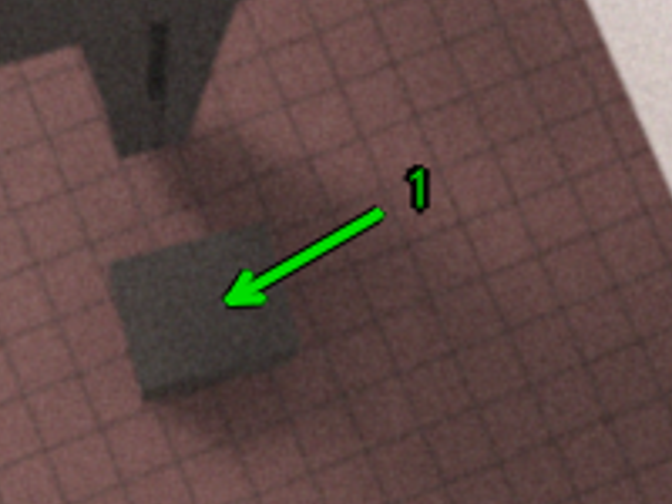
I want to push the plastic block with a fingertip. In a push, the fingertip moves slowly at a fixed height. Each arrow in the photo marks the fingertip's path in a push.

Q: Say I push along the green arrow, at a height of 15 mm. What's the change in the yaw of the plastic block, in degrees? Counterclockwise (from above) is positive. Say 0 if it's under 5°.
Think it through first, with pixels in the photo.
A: The push goes from [377, 214] to [230, 300].
In the photo, it goes mostly left.
The center of mass is at [202, 314].
The push's line passes through the center of mass.
Pushing left, through the center of mass, slides it with almost no turn.
Answer: 0
